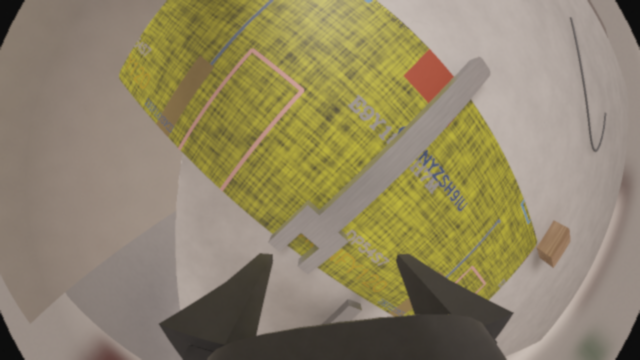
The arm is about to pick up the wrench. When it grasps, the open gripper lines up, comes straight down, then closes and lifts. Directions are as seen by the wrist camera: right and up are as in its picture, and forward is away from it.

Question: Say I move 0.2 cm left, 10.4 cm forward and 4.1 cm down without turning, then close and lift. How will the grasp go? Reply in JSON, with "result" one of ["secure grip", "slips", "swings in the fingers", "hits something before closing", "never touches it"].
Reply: {"result": "swings in the fingers"}

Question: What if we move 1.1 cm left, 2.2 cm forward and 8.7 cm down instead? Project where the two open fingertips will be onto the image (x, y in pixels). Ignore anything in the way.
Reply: [273, 347] and [359, 348]

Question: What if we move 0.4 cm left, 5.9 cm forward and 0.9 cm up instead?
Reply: [283, 219] and [366, 221]

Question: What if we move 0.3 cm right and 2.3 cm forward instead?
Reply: [284, 244] and [388, 245]

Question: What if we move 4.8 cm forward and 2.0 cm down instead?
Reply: [287, 259] and [373, 260]

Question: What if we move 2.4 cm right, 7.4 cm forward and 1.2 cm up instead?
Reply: [320, 213] and [394, 213]

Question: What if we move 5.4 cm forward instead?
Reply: [288, 232] and [372, 233]

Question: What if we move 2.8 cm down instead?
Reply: [276, 302] and [391, 301]
